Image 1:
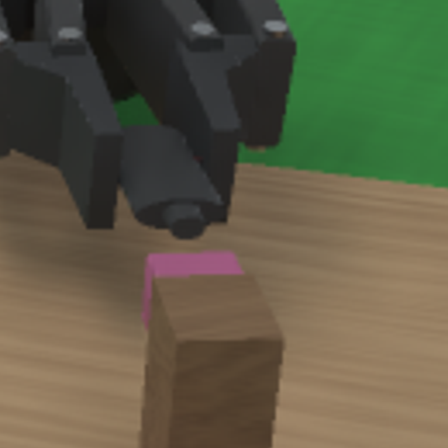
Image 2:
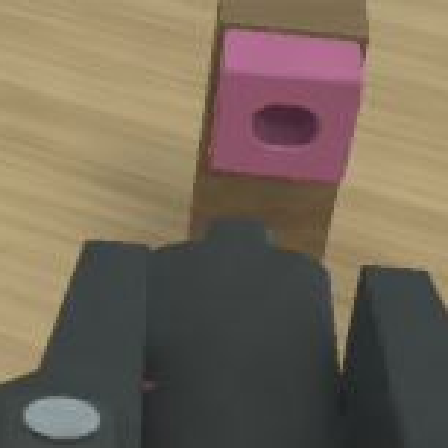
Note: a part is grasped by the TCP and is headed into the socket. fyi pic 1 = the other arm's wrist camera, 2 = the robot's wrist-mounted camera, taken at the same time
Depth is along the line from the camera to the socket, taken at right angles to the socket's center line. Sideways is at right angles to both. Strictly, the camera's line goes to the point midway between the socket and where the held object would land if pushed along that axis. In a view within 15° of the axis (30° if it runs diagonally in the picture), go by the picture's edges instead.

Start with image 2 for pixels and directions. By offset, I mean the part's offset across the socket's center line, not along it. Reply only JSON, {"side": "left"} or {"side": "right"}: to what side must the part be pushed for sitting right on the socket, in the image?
{"side": "right"}
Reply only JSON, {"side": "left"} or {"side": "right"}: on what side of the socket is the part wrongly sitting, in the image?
{"side": "left"}
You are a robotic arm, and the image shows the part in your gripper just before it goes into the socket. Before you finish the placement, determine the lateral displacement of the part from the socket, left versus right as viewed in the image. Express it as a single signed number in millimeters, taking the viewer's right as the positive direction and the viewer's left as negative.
-4.5 mm
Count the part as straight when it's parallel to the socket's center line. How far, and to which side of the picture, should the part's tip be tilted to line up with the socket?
2° to the right
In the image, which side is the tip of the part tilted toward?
Left
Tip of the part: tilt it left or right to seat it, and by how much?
Right by 2°
